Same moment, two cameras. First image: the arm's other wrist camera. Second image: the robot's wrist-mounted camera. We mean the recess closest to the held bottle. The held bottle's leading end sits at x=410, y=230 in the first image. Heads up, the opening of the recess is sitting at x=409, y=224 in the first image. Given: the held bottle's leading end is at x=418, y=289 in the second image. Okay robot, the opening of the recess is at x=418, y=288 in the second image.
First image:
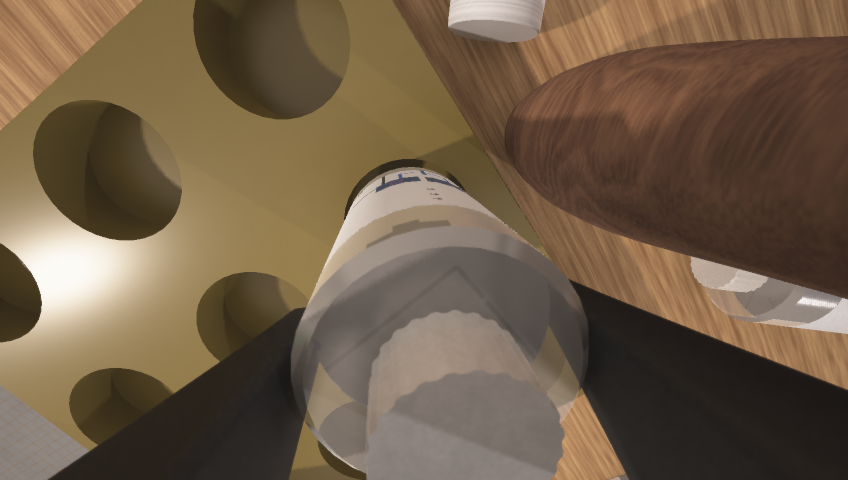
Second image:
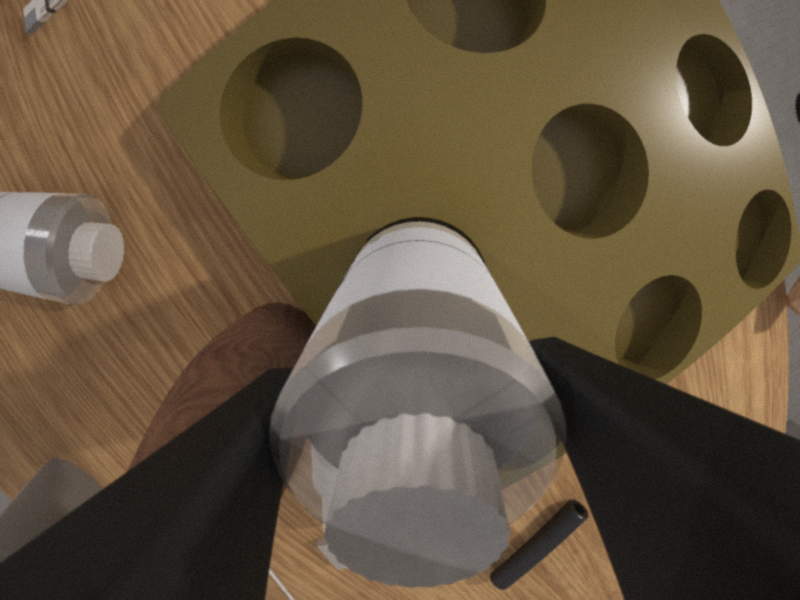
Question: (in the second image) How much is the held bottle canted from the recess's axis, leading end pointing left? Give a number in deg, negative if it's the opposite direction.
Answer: -4

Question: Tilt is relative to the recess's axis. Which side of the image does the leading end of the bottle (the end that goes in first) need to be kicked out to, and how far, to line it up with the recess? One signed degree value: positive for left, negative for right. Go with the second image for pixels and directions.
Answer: 4°
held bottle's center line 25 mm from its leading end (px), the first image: x=416, y=254
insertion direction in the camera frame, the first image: [-0.04, -0.32, 0.95]
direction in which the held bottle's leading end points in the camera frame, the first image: [-0.10, -0.29, 0.95]
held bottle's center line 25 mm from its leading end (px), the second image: x=418, y=322
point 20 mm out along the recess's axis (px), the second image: x=423, y=310
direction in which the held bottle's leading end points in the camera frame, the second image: [0.03, -0.34, 0.94]
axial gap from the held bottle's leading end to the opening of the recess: 0.0034 m
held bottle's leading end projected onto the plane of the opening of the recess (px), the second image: x=417, y=285
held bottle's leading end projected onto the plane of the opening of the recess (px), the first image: x=410, y=227

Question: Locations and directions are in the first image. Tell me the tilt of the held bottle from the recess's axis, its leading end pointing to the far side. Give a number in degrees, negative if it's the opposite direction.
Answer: 2

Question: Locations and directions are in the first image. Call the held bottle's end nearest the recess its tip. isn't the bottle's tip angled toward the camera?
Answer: no
